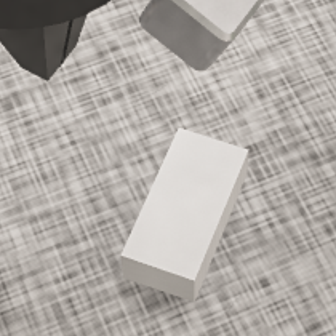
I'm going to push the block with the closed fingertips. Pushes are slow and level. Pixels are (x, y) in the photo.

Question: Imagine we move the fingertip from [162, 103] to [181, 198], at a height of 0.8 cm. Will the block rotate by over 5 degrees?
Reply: Yes.
